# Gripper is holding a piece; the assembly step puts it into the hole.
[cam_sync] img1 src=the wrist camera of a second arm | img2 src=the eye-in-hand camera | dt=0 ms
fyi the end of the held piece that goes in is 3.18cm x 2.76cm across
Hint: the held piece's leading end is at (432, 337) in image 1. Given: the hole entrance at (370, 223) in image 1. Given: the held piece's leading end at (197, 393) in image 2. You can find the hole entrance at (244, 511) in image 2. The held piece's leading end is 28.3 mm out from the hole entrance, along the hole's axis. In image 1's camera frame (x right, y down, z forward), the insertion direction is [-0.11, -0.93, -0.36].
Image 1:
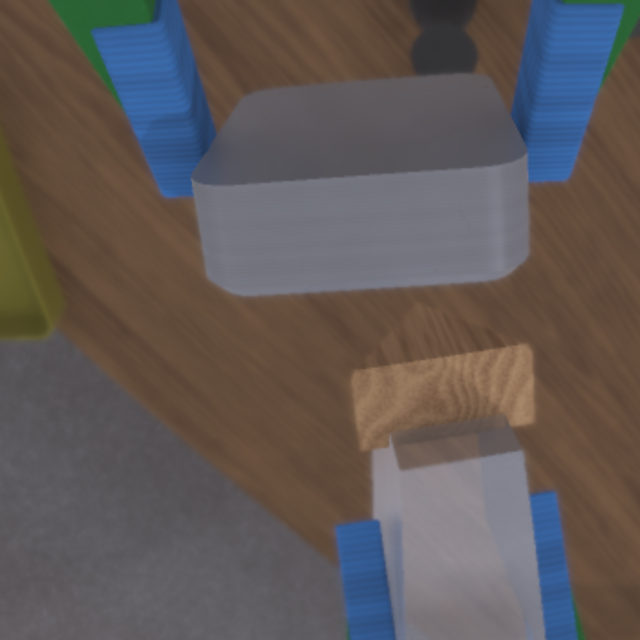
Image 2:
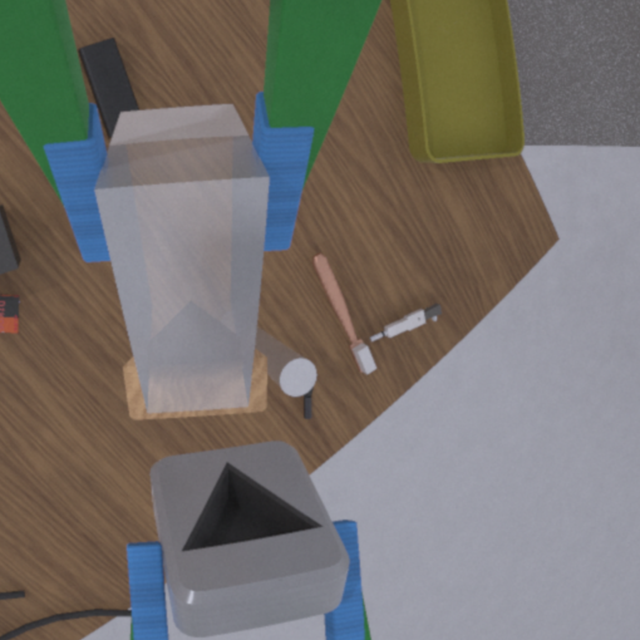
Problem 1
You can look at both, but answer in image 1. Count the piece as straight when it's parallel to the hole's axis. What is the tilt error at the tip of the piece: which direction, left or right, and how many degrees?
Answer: Left, 1.8°
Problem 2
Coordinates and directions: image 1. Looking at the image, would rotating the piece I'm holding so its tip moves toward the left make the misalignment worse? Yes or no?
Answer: Yes
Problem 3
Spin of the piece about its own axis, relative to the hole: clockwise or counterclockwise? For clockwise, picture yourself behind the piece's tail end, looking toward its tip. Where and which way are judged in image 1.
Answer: Clockwise
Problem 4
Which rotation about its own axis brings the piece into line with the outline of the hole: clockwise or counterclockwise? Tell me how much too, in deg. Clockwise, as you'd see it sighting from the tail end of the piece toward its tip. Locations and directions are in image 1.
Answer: Counterclockwise, 8.3°
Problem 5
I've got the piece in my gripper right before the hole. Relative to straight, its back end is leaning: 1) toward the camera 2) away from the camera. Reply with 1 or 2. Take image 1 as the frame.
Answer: 1
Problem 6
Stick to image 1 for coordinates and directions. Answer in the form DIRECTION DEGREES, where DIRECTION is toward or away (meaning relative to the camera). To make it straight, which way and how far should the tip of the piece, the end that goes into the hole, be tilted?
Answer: toward 4.1
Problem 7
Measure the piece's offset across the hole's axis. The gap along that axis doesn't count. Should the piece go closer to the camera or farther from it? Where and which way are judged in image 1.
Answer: Closer
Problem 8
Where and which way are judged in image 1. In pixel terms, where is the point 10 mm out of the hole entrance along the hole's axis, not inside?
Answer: (375, 282)
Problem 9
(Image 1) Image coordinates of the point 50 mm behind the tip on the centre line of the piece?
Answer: (449, 556)
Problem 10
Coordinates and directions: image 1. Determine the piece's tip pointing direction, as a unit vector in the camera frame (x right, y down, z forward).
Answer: [-0.13, -0.95, -0.29]
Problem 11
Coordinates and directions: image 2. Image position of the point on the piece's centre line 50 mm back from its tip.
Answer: (183, 200)
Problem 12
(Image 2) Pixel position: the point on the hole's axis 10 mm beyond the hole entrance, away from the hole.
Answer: (245, 482)
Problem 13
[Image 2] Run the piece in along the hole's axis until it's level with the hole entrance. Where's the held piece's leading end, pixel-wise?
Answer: (200, 479)
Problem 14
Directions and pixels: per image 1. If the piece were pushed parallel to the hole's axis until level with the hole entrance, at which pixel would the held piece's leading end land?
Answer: (424, 187)
